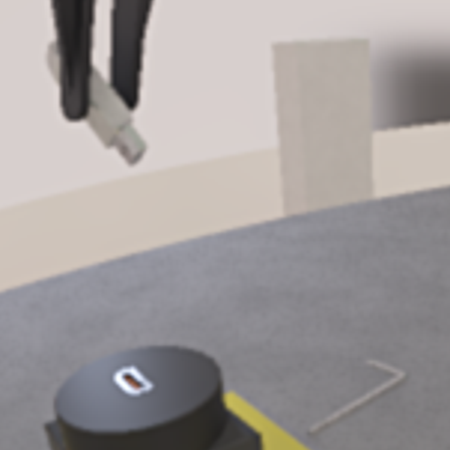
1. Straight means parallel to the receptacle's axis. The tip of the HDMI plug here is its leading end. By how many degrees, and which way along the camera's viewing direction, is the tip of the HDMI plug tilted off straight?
21.9° toward the camera

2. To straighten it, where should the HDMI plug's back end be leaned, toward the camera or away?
It should be leaned toward the camera.

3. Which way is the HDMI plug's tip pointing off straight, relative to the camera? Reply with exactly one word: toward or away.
toward

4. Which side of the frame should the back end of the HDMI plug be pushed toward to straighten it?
Right

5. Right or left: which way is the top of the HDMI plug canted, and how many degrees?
Left, 27.5 degrees

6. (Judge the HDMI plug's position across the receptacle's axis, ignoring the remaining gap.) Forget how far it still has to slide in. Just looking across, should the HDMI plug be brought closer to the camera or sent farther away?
closer

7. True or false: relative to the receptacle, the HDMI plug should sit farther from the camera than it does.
False

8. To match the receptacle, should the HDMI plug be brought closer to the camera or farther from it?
Closer

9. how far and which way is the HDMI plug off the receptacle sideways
13.4 mm right
